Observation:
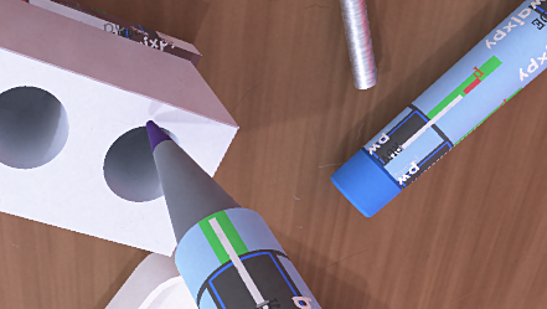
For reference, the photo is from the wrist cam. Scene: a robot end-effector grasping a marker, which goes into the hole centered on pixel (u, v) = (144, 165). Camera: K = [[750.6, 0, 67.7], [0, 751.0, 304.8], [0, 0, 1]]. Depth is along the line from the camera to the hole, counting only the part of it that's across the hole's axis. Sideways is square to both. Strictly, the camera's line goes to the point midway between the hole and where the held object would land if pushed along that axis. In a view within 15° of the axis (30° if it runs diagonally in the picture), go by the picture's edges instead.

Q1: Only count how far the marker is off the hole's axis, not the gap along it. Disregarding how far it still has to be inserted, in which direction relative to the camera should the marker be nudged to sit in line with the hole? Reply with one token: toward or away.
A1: away

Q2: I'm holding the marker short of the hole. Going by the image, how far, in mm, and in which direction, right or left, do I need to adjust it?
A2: 5.2 mm, left

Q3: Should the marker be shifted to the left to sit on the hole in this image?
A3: Yes

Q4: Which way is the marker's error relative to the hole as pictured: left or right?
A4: Right

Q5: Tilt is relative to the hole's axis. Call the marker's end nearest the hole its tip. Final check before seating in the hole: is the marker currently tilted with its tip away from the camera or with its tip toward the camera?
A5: It is tilted with its tip 15° toward the camera.

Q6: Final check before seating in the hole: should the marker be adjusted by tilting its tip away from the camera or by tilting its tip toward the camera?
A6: It should be adjusted by tilting its tip 15° away from the camera.

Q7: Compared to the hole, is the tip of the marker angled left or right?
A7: Left.

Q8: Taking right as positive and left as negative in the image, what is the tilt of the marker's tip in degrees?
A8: -2°

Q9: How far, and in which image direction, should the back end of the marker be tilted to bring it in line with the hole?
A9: 2° to the left
